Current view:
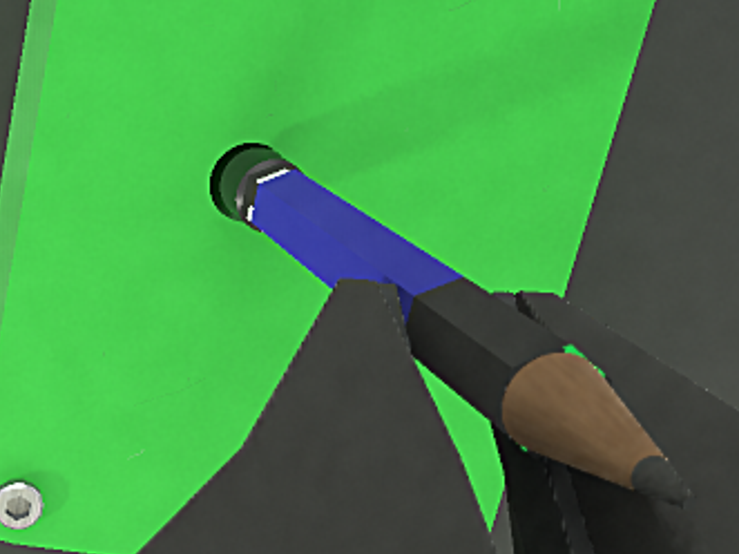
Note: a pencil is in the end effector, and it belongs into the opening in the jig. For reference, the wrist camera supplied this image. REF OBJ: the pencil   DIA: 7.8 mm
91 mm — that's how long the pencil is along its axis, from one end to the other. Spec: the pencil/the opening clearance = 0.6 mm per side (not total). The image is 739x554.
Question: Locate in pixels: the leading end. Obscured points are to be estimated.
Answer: [252, 182]
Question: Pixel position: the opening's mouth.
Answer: [249, 182]
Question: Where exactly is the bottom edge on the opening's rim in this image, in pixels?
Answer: [246, 222]
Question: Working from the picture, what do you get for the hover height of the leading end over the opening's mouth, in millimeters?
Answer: 1.6 mm
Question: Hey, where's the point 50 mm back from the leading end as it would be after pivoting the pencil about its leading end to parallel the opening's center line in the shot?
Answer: [382, 308]
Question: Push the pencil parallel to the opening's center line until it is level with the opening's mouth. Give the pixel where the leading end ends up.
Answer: [249, 179]
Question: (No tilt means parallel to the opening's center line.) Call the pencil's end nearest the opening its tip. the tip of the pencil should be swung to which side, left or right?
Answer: right
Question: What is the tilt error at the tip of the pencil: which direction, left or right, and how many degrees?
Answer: Left, 3.1°
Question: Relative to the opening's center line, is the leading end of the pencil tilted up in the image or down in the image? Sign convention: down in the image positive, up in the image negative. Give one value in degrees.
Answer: 0.5
